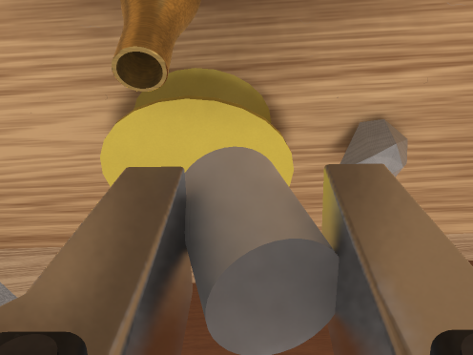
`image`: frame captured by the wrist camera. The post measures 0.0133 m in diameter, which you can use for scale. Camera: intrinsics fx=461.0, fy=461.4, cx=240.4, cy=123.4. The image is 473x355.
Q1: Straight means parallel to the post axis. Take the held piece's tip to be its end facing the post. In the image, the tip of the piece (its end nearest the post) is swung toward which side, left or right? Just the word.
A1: left
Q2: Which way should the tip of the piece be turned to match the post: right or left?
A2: Right
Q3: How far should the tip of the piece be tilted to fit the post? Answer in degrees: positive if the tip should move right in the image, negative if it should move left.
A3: +12°
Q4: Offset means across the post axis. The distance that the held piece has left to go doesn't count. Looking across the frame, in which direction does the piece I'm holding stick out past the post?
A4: To the right.
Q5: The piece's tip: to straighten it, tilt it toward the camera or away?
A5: Toward, by 23°.
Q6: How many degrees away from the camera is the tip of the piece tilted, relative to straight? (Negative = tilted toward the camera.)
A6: 23°
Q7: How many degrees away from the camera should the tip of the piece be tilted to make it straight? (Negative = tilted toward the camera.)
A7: -23°
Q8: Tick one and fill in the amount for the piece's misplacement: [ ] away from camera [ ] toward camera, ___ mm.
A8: Toward camera, 8 mm
